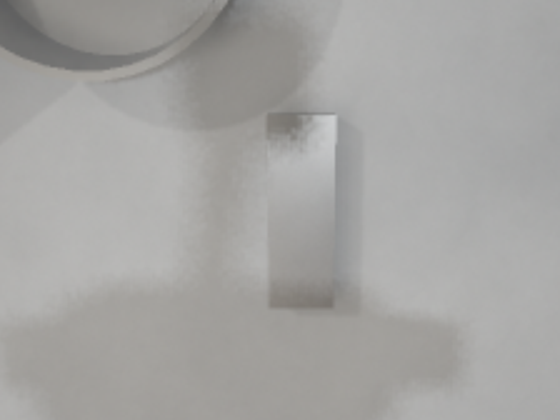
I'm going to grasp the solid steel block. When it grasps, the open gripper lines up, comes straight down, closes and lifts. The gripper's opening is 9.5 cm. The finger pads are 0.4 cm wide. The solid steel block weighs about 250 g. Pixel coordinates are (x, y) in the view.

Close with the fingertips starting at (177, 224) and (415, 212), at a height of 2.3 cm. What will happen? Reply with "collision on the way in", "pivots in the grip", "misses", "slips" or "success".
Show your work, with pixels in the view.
Way in: clear.
Between the pads: nothing. They close 0.9 cm short of it.
Answer: misses
